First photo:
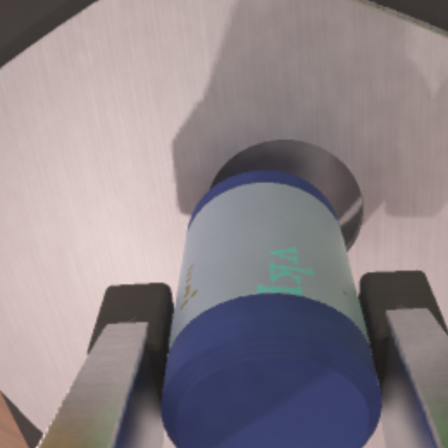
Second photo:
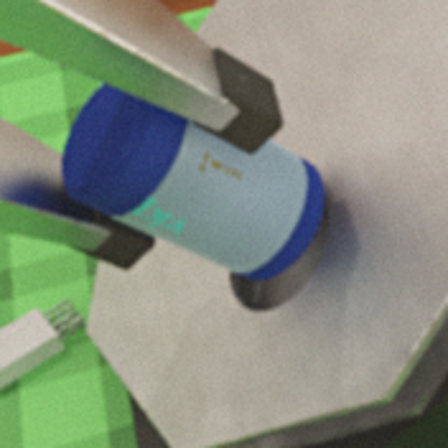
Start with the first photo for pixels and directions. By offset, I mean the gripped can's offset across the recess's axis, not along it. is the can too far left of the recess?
yes

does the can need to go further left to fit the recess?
no

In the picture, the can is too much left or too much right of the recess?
Too much left

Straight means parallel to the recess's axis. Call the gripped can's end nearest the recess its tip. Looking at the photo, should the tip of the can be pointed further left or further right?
It should be pointed further right.

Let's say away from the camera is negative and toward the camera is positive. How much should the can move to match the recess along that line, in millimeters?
+4.0 mm

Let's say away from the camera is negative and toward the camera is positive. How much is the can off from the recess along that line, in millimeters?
-4.0 mm

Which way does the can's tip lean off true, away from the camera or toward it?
Toward
